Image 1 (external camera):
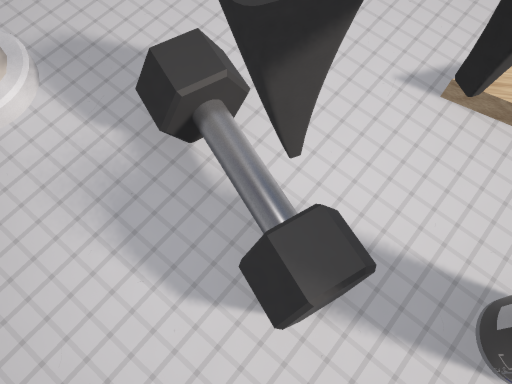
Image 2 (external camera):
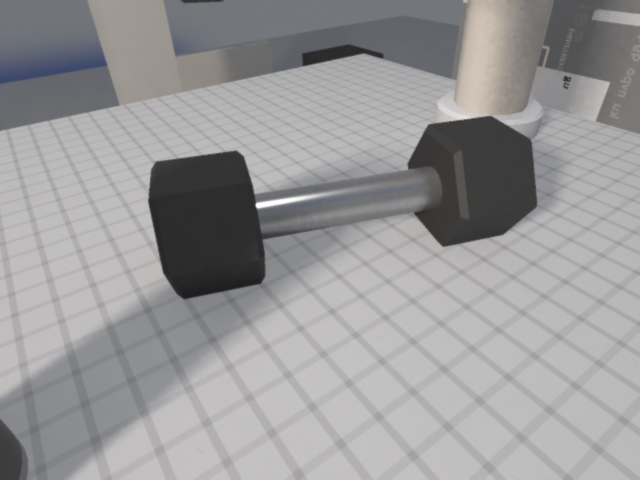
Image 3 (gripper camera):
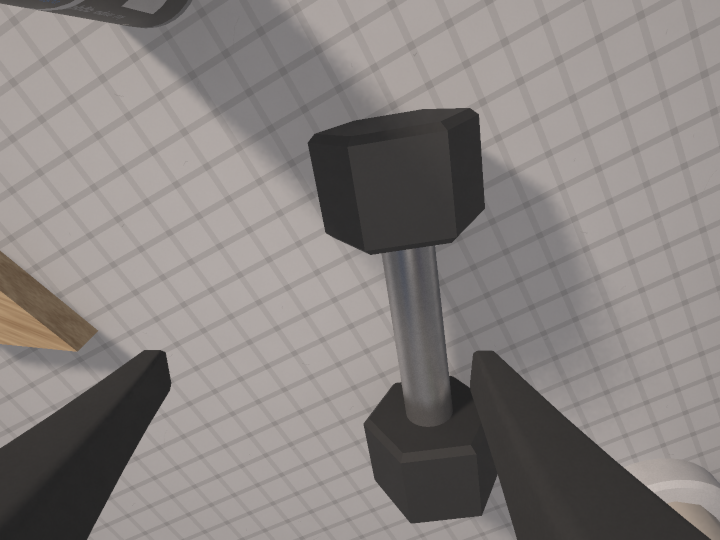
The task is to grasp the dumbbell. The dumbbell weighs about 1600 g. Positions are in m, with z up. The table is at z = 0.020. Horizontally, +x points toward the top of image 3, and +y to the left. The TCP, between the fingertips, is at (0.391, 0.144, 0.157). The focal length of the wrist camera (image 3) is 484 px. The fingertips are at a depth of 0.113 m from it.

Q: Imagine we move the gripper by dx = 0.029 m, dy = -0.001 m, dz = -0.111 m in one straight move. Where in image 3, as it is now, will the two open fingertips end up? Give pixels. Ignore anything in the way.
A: (257, 161) and (424, 161)

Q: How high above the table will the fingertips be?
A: 0.026 m

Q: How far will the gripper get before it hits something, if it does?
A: About 0.080 m
